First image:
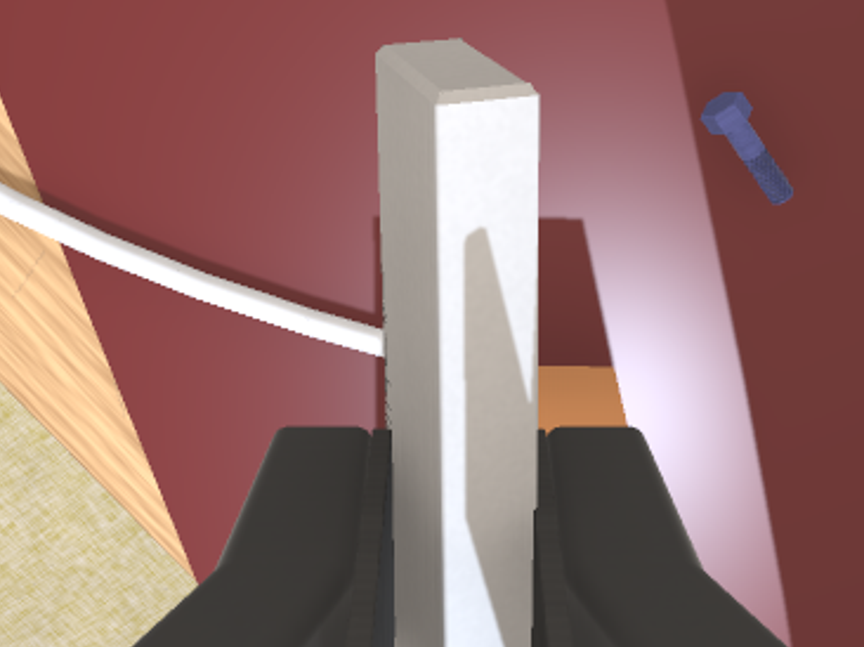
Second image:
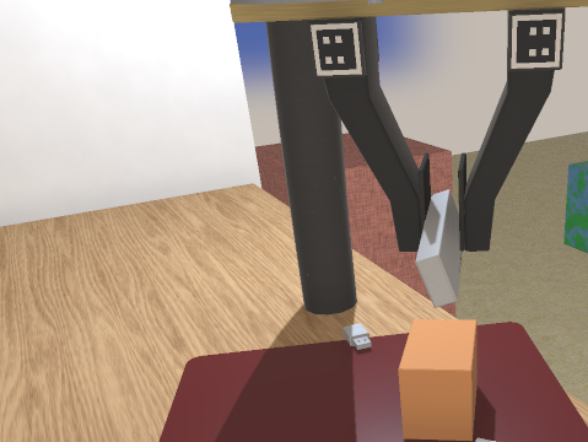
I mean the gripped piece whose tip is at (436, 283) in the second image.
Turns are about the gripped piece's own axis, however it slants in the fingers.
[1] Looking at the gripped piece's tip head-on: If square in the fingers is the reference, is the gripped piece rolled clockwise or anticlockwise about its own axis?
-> Anticlockwise
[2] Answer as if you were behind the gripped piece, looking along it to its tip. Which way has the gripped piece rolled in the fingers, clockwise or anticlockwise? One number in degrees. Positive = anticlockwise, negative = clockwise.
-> -18
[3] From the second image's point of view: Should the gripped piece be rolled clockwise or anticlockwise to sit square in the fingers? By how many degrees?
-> 18° clockwise
